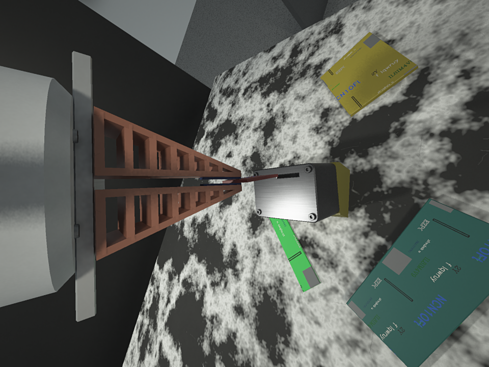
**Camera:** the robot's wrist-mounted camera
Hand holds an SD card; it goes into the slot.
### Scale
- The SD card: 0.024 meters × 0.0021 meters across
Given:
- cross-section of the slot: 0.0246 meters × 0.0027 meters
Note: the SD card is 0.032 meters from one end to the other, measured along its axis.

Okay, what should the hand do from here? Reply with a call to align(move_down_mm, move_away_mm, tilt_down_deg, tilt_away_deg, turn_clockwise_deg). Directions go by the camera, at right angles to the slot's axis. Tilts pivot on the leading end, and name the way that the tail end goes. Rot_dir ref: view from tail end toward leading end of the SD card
align(1.0, 9.7, -3, 3, 0)
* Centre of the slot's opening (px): (287, 175)
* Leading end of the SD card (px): (264, 176)
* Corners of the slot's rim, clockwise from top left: (276, 175), (298, 173), (298, 176), (276, 178)
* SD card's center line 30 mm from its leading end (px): (236, 181)
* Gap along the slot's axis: 4.2 cm
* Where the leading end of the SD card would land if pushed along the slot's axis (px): (296, 174)
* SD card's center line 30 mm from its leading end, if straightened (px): (234, 178)
